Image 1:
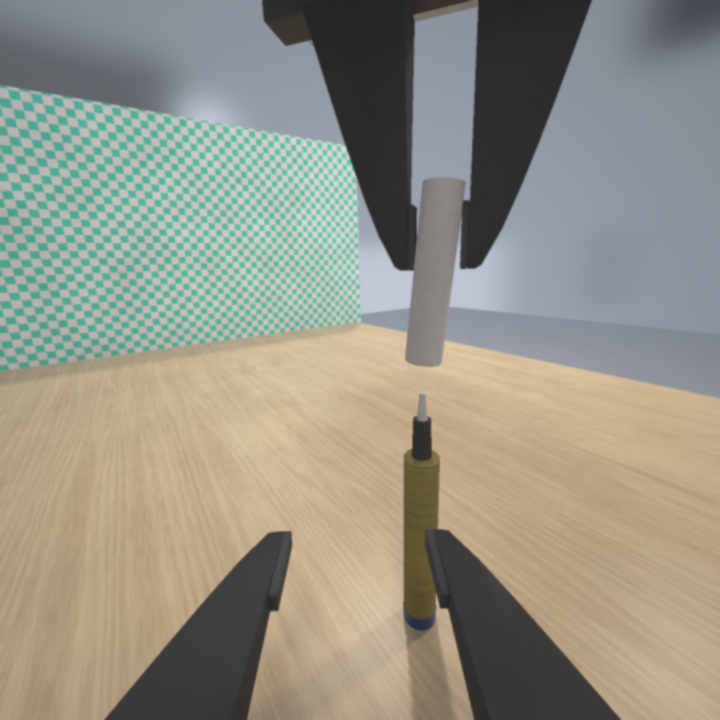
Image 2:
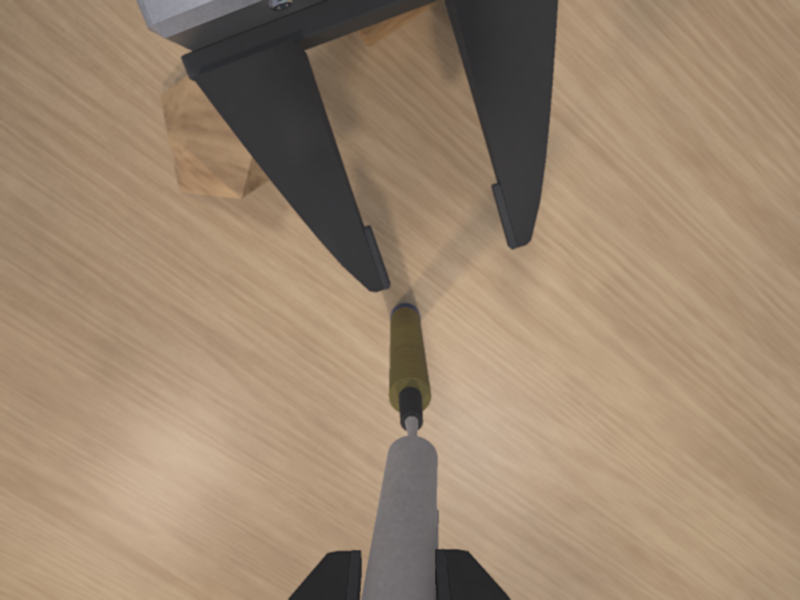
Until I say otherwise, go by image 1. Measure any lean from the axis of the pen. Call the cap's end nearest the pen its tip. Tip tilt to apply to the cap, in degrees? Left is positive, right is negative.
-6°

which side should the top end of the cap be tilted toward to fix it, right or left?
left

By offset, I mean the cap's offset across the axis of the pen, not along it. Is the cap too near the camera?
Yes
